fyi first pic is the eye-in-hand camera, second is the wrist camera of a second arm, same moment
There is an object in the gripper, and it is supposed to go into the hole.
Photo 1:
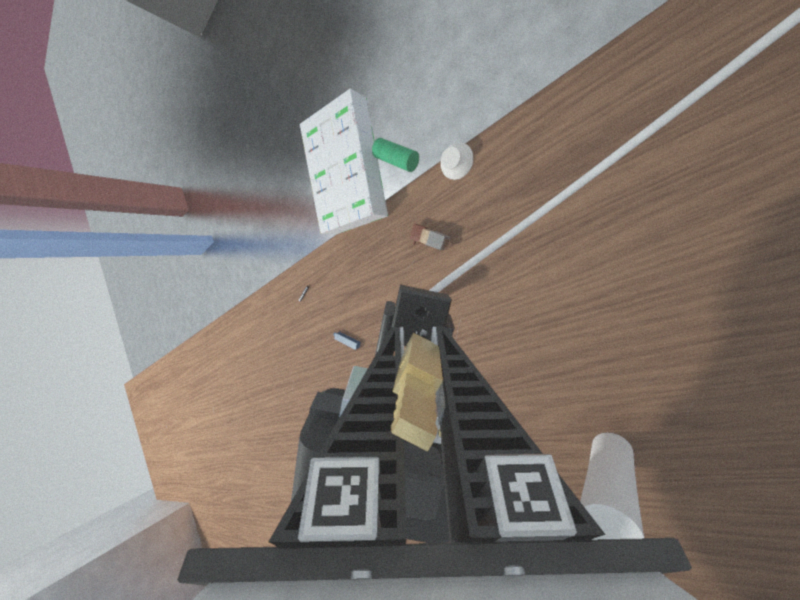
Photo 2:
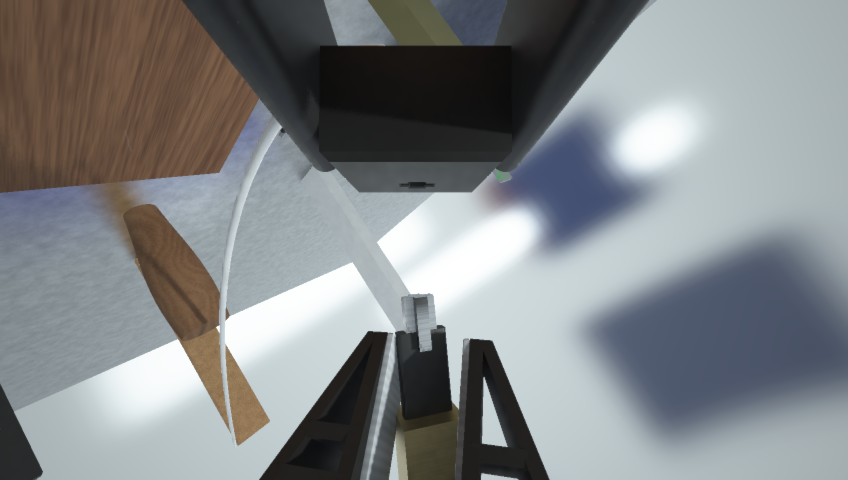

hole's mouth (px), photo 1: [421, 313]
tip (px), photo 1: [421, 335]
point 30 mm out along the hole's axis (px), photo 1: [425, 330]
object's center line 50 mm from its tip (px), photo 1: [417, 382]
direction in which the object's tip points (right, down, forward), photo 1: [0.09, -0.16, 0.98]
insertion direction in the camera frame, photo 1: [0.01, -0.20, 0.98]
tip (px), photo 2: [417, 295]
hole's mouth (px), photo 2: [417, 185]
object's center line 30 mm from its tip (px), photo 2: [432, 467]
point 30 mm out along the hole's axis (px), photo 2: [417, 343]
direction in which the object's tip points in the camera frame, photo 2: [-0.09, -1.00, 0.01]
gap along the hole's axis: 20.3 mm
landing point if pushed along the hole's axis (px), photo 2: [417, 179]
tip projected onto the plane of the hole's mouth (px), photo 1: [418, 323]
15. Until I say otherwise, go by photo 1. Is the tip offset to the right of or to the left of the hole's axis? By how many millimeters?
left, 1.1 mm
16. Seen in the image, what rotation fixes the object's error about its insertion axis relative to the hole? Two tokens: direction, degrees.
anticlockwise 15
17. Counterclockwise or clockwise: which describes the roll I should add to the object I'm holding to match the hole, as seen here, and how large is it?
Counterclockwise, 15°.
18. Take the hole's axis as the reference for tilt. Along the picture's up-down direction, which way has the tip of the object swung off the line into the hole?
Downward
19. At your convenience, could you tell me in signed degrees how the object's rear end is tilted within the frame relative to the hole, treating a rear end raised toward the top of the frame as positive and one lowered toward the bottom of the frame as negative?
+2°
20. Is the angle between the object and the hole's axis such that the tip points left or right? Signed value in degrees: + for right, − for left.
5
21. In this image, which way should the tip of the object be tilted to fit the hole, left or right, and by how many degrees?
Left, 5 degrees
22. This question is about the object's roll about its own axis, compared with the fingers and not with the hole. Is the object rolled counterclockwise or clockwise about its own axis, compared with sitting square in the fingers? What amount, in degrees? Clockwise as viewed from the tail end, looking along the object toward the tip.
clockwise, 27°
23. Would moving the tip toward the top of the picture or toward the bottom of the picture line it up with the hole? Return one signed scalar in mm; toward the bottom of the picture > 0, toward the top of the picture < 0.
-5.1
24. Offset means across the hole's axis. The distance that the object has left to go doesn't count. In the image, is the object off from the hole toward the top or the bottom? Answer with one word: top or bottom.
bottom
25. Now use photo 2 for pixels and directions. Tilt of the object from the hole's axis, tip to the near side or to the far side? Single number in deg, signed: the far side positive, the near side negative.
-1
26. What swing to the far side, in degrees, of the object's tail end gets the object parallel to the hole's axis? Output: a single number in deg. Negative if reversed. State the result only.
-1
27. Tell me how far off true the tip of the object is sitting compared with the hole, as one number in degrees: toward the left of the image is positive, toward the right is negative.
5°
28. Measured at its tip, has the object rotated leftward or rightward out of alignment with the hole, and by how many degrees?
Leftward, 5°
